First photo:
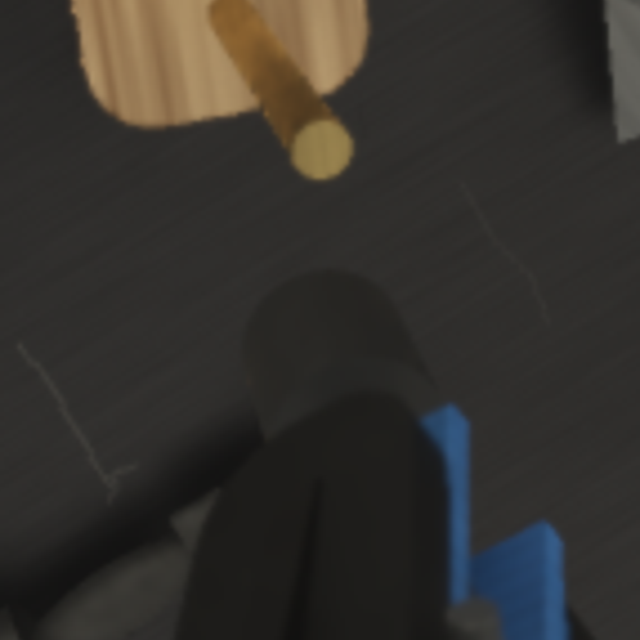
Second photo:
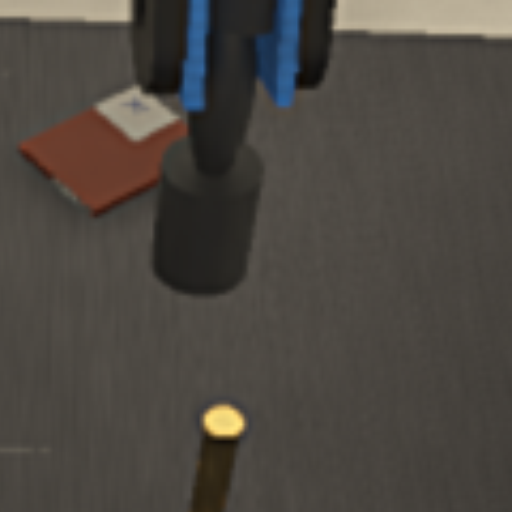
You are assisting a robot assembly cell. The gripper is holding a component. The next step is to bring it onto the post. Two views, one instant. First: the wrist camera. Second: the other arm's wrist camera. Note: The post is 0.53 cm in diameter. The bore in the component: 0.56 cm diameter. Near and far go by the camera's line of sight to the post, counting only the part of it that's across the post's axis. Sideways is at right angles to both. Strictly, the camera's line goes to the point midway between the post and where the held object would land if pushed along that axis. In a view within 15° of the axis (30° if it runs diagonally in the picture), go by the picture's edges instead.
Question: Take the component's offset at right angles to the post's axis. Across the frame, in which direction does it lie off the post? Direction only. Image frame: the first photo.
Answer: left

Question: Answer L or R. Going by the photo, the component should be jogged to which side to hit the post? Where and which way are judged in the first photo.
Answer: R

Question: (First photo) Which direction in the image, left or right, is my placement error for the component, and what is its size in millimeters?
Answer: Left, 8.1 mm

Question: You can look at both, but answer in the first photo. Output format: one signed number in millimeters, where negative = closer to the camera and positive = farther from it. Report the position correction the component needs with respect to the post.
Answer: -5.6

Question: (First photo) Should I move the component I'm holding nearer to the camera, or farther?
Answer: I should move it nearer.
